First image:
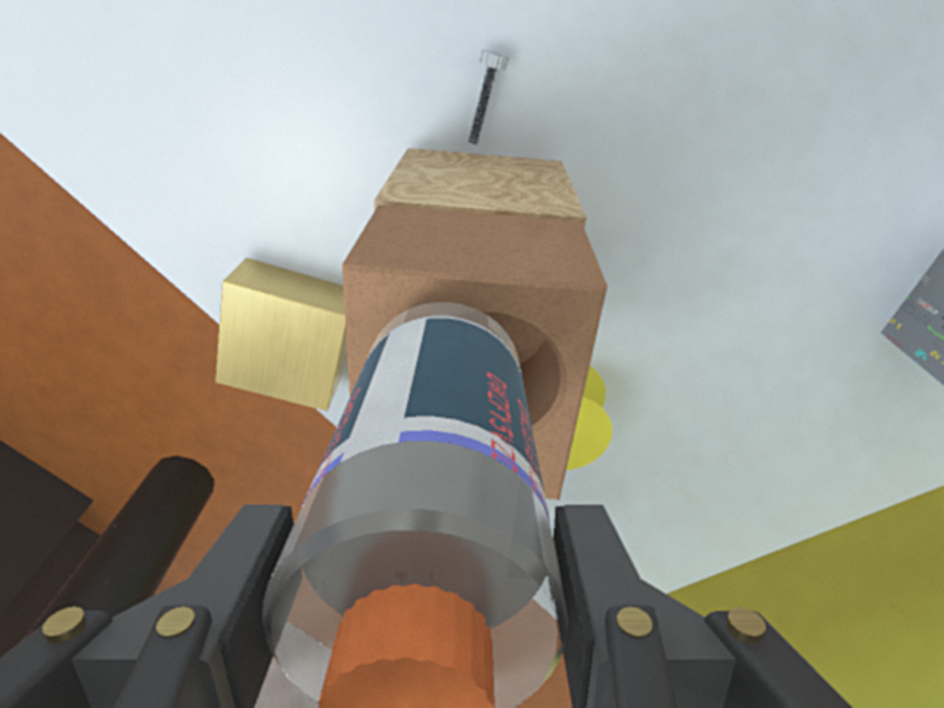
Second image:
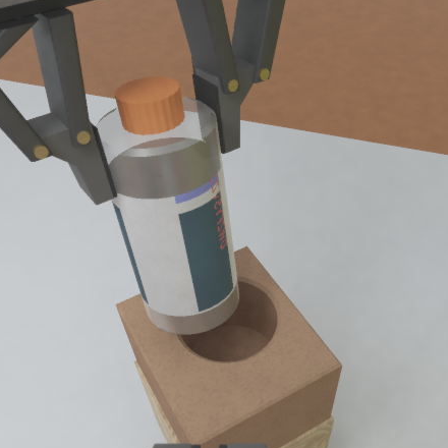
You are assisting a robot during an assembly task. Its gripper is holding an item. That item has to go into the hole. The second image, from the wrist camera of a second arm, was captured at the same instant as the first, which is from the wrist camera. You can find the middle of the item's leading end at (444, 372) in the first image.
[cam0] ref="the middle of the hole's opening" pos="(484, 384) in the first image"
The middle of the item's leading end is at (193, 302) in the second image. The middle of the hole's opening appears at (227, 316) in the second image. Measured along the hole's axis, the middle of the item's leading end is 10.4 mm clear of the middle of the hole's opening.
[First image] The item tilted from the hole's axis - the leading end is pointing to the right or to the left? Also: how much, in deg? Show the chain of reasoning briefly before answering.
Leading end at (444, 372)
50 mm back along its center line: (434, 460)
If it were straight, that would be at (427, 485)
The difference has a component of 5.2 px to the right
At about 4.13 px/mm, that's 5.2 / 4.13 = 1.3 mm
Its back end leans asin(1.3 / 50) = 1° that way, so its leading end points to the left
=> left, 1 degree

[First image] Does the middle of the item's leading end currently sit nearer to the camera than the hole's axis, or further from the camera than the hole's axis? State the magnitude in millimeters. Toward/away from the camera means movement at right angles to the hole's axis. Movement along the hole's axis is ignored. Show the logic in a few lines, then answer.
The first image: leading end at (444, 372), hole at (484, 384)
The second image: leading end at (193, 302), hole at (227, 316)
Let g be the gap along the axis, d the offset away from the first image's camera, and s the offset to the right in the first image
s ≈ -13.9 mm
In the first image it looks -3.5 mm out along the axis: 0.58 g + 0.82 d + 0.05 s = -3.5
In the second image it looks 9.3 mm out along the axis: 0.58 g - 0.74 d + 0.33 s = 9.3
Solving: g = 10.3 mm, d = -10.7 mm
=> nearer, 10.7 mm

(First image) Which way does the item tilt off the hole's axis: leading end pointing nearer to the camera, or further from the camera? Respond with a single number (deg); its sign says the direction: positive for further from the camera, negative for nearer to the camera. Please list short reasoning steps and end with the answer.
Leading end at (444, 372)
50 mm back along its center line: (434, 460)
If it were straight, that would be at (427, 485)
The difference has a component of 23.3 px nearer to the camera
At about 3.01 px/mm, that's 23.3 / 3.01 = 7.7 mm
Its back end leans asin(7.7 / 50) = 9° that way, so its leading end points further from the camera
=> 9
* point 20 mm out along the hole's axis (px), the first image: (483, 420)
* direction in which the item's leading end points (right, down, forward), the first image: [0.00, -0.39, 0.92]
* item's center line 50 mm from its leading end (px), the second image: (176, 224)
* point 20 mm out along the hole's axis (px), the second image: (225, 293)
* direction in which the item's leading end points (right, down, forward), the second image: [0.07, 0.71, 0.70]
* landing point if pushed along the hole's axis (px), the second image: (195, 313)
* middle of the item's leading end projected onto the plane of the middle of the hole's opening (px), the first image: (446, 355)
